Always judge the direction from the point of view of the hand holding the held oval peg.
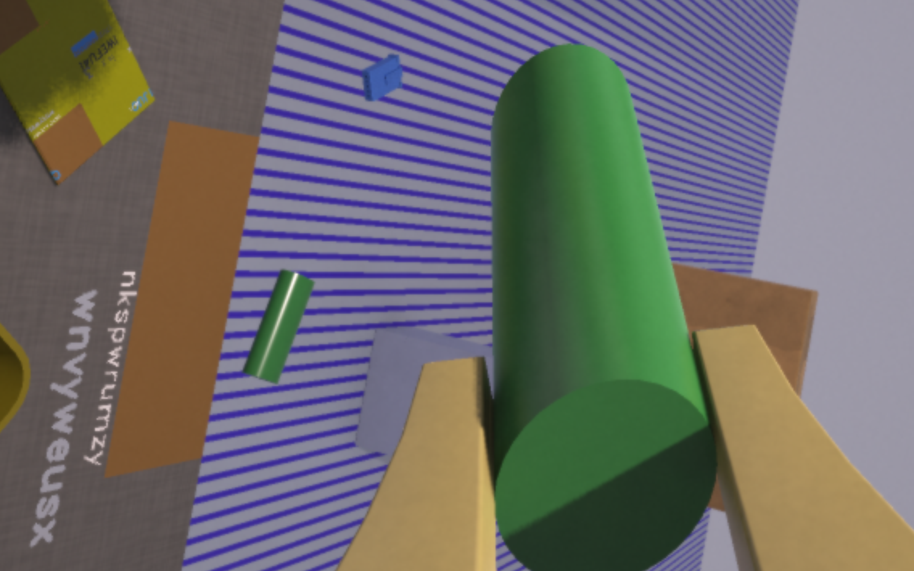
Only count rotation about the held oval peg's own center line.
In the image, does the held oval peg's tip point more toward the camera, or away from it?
away

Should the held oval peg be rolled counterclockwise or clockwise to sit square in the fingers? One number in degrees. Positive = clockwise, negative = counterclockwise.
-17

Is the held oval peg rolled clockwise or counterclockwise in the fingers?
clockwise
